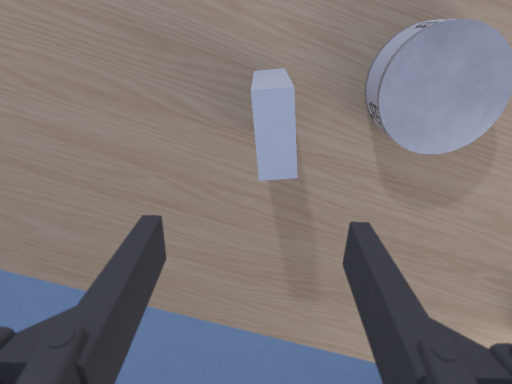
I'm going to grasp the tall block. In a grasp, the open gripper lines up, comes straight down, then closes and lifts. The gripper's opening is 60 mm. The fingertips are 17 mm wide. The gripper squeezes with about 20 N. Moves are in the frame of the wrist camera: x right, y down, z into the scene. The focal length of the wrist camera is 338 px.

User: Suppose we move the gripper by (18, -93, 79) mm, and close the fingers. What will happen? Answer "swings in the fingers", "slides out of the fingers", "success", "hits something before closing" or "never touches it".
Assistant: never touches it

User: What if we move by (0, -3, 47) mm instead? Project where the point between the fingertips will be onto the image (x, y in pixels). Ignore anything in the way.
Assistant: (255, 220)

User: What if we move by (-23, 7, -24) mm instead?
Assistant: (167, 282)

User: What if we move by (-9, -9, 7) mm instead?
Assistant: (230, 212)

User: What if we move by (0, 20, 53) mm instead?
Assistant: (255, 266)

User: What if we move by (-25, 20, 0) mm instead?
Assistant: (180, 301)

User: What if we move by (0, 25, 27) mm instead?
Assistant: (255, 292)

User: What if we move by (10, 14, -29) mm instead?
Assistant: (295, 314)

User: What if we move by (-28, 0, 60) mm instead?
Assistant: (201, 223)
